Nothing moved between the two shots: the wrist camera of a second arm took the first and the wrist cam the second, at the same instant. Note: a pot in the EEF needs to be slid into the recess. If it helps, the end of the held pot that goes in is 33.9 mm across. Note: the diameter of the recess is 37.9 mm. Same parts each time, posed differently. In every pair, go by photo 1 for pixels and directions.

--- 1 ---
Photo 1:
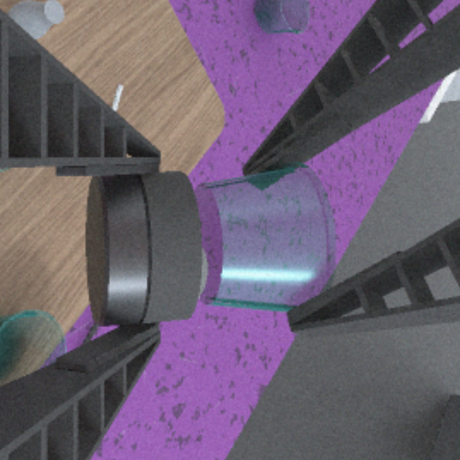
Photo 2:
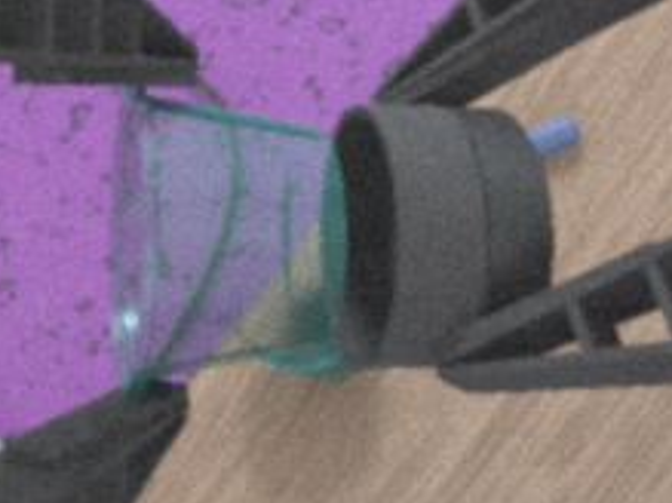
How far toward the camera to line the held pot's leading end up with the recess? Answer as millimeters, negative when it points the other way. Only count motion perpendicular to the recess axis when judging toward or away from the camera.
0.0
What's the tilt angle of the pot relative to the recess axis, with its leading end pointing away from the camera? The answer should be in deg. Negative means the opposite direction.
0
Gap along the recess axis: 6.7 mm

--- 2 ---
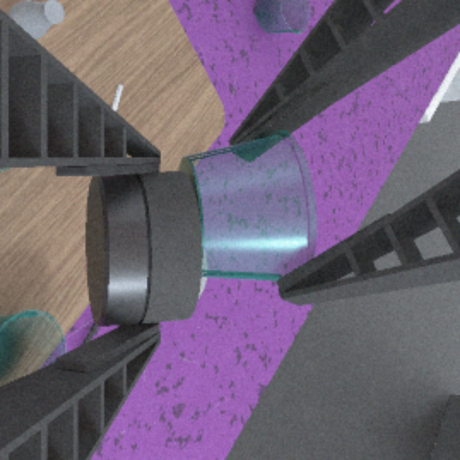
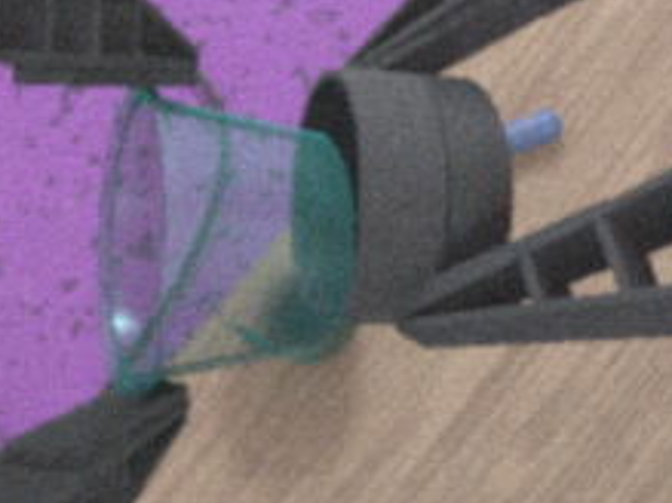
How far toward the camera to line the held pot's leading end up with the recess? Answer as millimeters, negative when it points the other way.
0.6
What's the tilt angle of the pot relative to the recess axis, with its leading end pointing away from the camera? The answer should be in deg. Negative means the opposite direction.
5
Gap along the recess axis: 2.6 mm

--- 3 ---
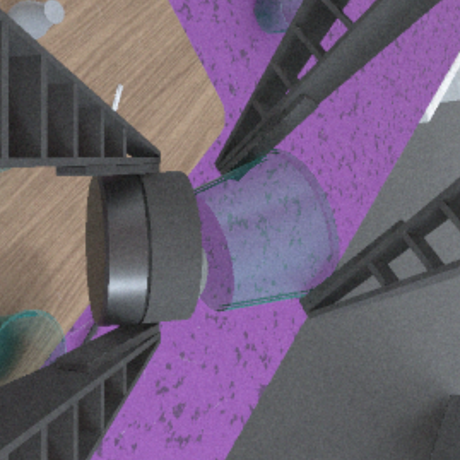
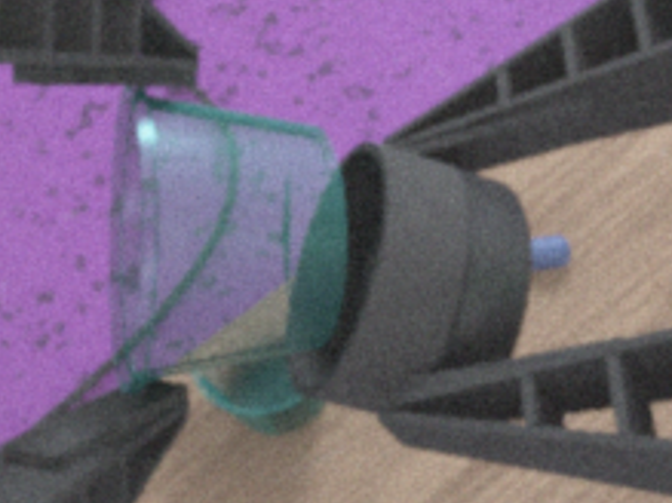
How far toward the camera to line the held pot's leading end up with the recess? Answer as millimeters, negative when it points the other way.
-3.6
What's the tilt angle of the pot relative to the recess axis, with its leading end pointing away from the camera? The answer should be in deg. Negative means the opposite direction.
-8
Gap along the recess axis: 4.9 mm
